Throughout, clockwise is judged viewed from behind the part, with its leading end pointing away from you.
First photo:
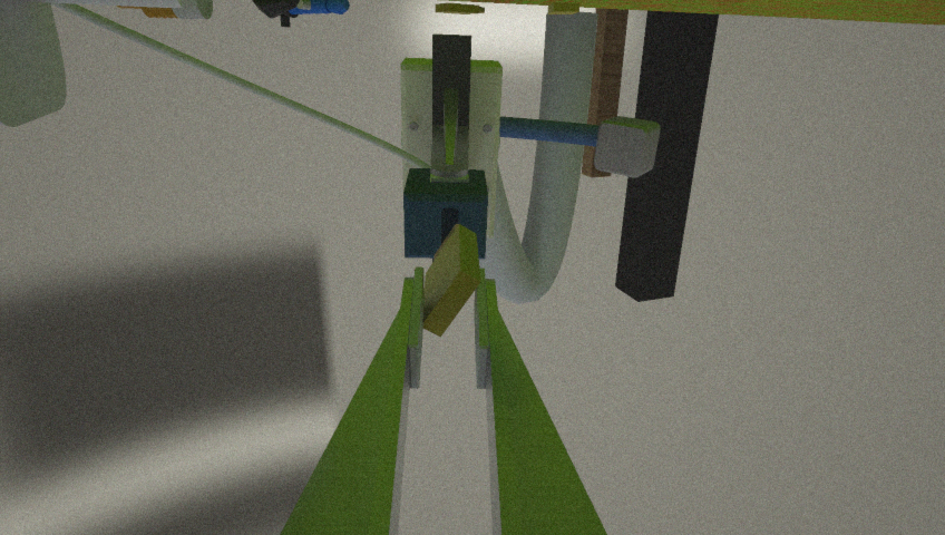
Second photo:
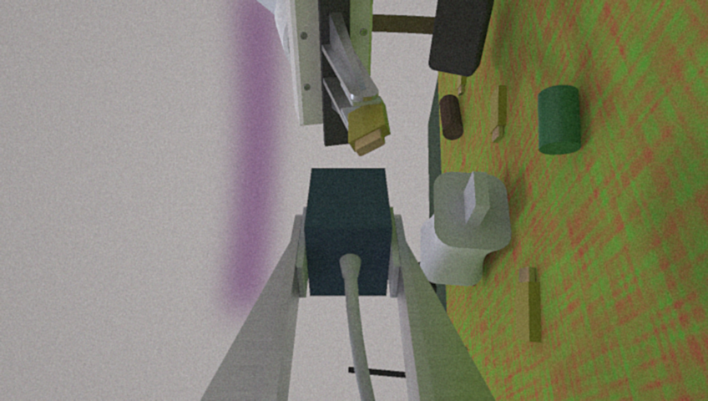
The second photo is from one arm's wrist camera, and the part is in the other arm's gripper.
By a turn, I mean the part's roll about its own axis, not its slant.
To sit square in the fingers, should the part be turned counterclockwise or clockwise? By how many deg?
counterclockwise, 30.7°
